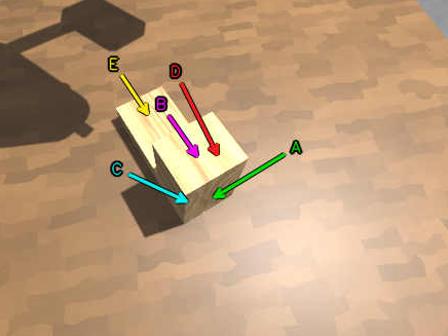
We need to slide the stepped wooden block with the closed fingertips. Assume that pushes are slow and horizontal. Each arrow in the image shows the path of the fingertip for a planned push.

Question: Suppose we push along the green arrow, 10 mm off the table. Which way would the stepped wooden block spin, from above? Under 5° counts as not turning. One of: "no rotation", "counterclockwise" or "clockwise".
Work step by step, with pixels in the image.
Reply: The push goes from [283, 154] to [214, 196].
In the image, it goes mostly left.
The center of mass is at [183, 158]. Projected to the push's height, it's at [183, 166].
The push's line passes below the center of mass.
Pushing left, below the center of mass, turns it clockwise.
Answer: clockwise
